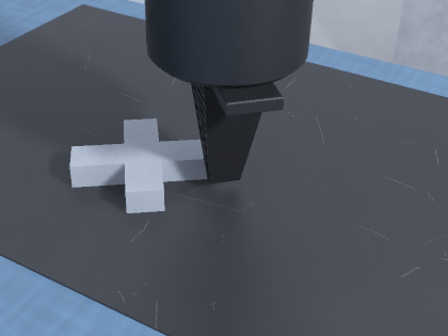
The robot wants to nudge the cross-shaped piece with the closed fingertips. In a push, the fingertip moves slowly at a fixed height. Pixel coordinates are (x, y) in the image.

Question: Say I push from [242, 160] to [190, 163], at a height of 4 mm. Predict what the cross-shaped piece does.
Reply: It slides along with almost no turn.

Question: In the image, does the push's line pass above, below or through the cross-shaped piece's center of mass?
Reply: Through it

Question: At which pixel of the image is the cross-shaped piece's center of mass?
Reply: [142, 162]

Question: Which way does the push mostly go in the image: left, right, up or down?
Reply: left
